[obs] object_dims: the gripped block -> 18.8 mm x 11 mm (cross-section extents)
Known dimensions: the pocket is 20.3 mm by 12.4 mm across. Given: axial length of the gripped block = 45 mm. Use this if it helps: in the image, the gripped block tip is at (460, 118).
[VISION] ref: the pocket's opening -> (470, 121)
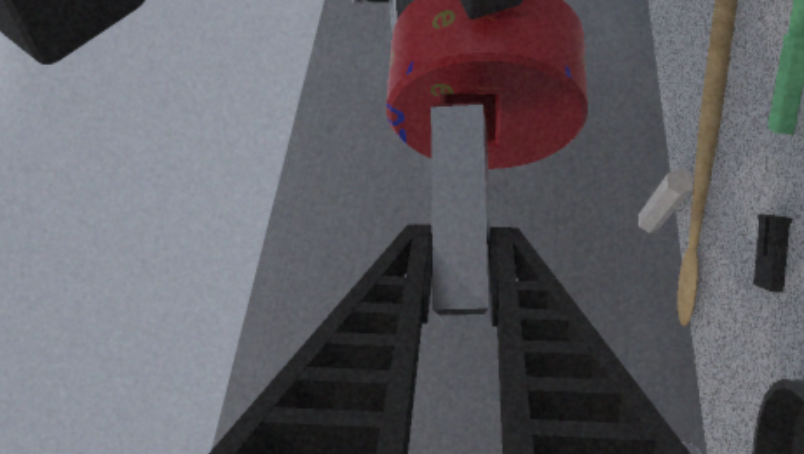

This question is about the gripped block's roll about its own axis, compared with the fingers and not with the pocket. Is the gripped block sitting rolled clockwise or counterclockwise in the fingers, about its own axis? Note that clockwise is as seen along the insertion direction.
counterclockwise
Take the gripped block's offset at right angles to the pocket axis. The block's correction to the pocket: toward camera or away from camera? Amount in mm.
Away from camera, 10.2 mm.
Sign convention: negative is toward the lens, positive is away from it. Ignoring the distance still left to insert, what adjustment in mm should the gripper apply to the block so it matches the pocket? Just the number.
10.2
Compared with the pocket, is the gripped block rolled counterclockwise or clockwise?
counterclockwise
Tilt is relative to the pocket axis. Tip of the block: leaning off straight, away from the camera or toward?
Toward
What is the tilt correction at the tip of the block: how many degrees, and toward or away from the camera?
11° away from the camera
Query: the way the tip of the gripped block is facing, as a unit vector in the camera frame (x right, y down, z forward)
[0.00, -0.96, 0.27]
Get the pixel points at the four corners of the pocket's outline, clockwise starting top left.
(443, 95), (499, 96), (494, 145), (444, 143)
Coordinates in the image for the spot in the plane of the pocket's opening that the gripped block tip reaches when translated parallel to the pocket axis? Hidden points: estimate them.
(461, 95)
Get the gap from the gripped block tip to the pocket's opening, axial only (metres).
0.0062
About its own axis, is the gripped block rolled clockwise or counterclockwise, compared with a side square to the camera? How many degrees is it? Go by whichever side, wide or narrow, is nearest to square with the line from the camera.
4 degrees counterclockwise
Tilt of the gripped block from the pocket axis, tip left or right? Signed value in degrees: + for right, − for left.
-3
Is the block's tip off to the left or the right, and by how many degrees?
The left, 3°
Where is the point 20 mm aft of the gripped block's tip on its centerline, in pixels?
(462, 205)
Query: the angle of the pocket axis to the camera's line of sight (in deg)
56
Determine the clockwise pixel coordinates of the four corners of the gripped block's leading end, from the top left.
(436, 104), (478, 102), (483, 131), (444, 133)
